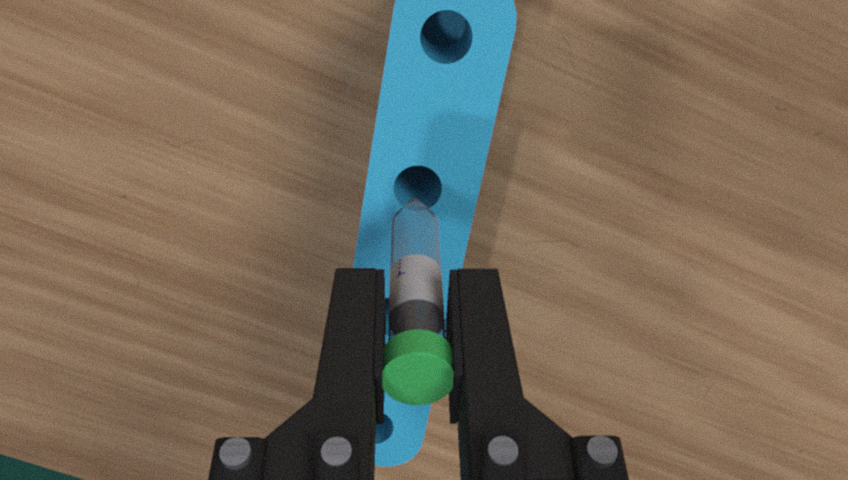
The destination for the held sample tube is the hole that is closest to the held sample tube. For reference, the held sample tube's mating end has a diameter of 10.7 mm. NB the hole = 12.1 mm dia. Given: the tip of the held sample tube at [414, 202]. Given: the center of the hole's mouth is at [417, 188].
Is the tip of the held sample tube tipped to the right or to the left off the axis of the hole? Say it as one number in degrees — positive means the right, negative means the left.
-1

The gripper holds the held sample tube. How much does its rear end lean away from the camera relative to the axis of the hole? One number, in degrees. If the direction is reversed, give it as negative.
10

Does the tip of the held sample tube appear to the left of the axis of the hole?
yes

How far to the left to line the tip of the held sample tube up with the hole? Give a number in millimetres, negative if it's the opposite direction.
-0.8

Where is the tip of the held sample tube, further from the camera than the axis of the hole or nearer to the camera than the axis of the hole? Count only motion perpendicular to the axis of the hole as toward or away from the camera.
further

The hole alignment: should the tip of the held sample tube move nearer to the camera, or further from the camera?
nearer
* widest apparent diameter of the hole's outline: 48 px
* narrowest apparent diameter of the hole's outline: 45 px
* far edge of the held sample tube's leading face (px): [414, 207]
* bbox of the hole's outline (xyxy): [393, 165, 441, 211]
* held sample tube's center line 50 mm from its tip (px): [417, 344]
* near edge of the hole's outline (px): [417, 165]
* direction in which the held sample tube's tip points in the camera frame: [-0.02, -0.56, 0.83]
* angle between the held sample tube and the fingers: 14°

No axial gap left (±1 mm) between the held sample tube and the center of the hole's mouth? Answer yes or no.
no
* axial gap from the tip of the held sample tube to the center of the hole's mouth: 6.8 mm
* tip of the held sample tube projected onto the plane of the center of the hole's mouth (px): [414, 193]
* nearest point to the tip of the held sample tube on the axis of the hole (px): [417, 197]
